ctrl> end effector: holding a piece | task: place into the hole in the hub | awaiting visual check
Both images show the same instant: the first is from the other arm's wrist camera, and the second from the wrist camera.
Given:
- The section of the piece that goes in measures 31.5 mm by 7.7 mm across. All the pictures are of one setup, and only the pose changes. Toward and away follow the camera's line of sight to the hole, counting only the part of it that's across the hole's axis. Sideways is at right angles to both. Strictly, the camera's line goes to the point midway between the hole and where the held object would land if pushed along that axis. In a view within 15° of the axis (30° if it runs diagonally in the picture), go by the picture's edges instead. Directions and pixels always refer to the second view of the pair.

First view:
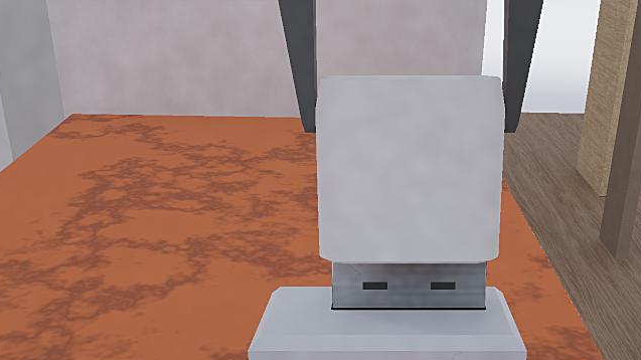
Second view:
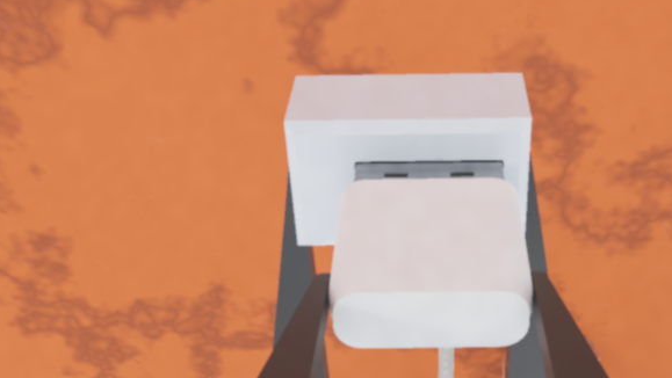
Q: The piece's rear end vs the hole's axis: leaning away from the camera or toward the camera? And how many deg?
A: 0°
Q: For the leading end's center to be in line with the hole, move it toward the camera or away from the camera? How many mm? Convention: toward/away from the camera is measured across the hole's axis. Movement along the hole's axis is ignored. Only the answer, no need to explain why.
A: 0 mm
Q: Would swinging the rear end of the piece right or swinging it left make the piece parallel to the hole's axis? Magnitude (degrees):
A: 0°
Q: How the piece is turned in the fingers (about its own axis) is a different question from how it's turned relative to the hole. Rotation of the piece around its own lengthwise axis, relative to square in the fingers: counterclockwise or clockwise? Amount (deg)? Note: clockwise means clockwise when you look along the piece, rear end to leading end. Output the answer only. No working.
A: 0°

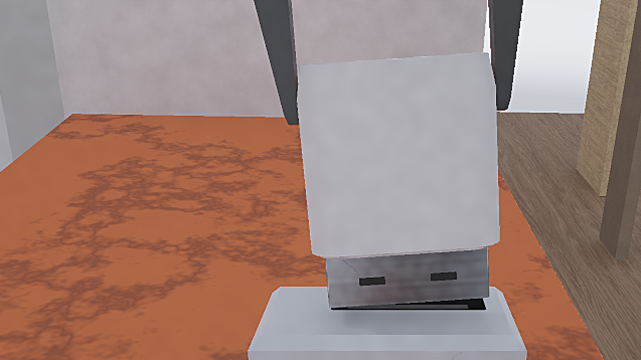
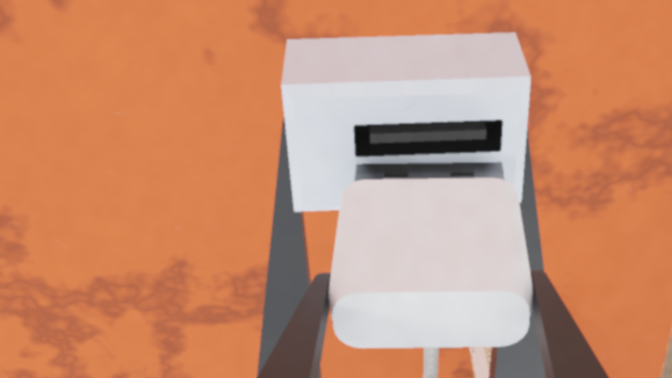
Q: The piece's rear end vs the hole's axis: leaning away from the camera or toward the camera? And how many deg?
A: 2° toward
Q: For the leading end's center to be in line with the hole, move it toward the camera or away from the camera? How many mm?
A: 7 mm toward
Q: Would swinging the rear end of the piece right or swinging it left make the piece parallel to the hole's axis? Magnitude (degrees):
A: 4° right
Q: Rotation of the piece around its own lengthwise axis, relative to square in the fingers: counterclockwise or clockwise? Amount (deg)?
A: 0°

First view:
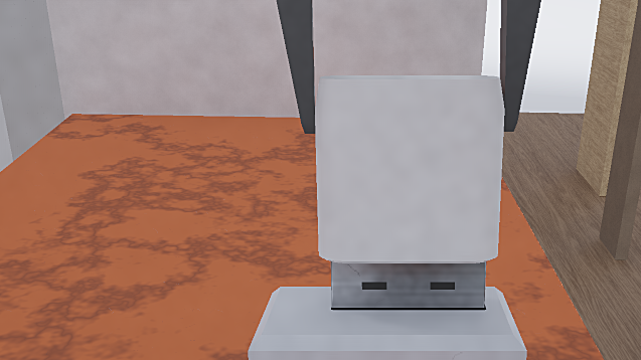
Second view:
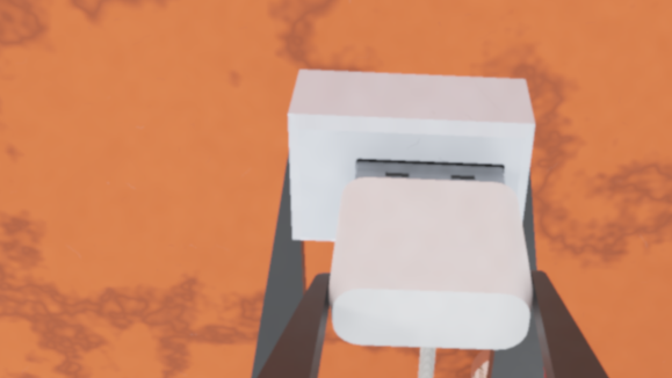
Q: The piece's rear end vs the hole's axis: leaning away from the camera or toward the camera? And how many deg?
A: 0°
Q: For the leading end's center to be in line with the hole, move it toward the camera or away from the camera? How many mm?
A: 0 mm
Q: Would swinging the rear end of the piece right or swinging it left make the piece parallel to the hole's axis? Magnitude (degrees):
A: 0°
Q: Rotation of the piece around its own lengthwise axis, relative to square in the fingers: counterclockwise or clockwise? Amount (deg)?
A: 4° clockwise

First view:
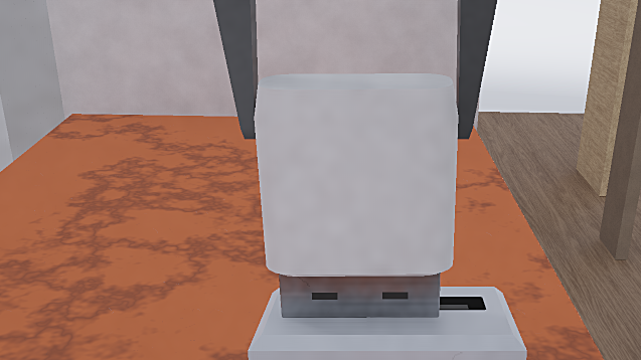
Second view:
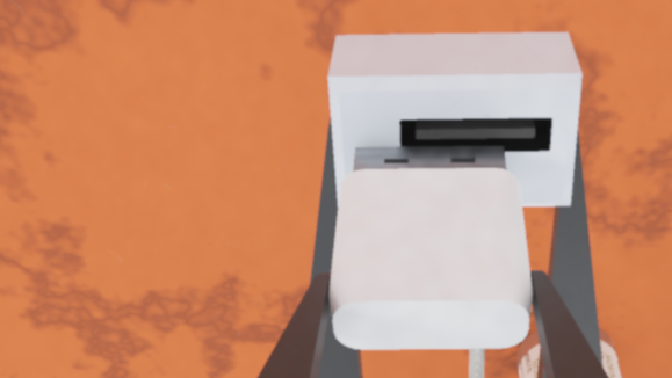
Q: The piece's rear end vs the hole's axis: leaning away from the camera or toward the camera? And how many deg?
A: 8° away
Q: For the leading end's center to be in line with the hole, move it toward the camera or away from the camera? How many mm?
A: 5 mm toward
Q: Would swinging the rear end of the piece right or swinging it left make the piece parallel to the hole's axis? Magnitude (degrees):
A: 1° right
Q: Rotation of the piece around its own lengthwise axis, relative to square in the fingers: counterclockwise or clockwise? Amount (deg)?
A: 0°

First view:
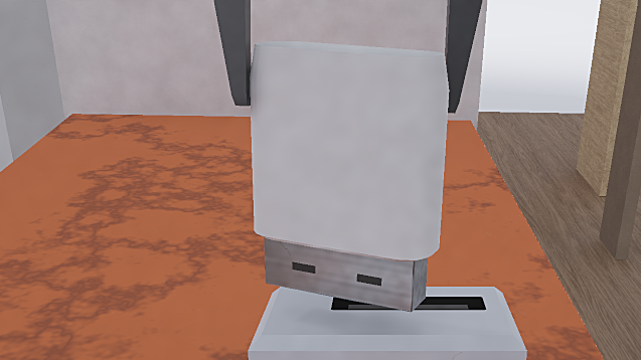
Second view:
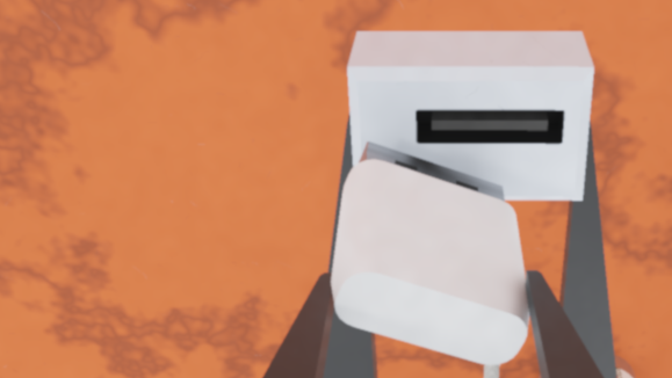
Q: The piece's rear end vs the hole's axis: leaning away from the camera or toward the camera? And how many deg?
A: 3° away
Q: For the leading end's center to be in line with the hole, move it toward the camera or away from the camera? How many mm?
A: 9 mm toward
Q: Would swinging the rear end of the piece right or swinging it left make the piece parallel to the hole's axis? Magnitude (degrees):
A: 2° left
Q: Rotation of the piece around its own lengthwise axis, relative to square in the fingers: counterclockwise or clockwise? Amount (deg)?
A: 22° clockwise

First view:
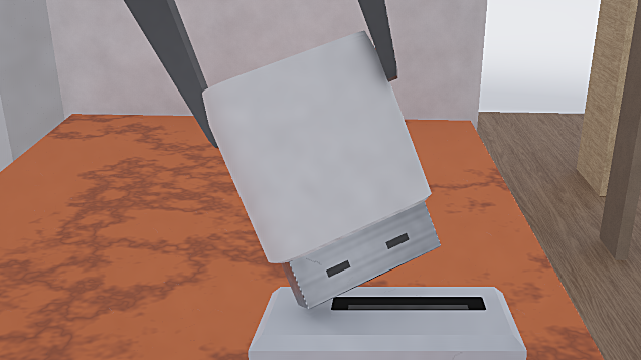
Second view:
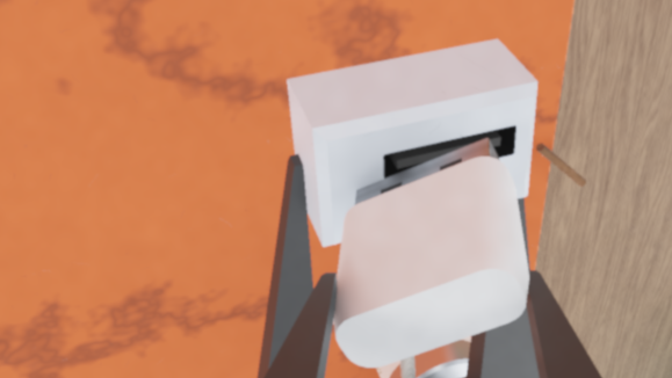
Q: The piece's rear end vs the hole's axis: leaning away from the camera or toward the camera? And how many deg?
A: 14° toward
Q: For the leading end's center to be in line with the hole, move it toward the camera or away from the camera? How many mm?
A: 4 mm away
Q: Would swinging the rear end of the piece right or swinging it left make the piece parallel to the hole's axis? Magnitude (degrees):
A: 16° right
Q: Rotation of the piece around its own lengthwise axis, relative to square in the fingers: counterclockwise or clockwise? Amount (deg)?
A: 24° counterclockwise
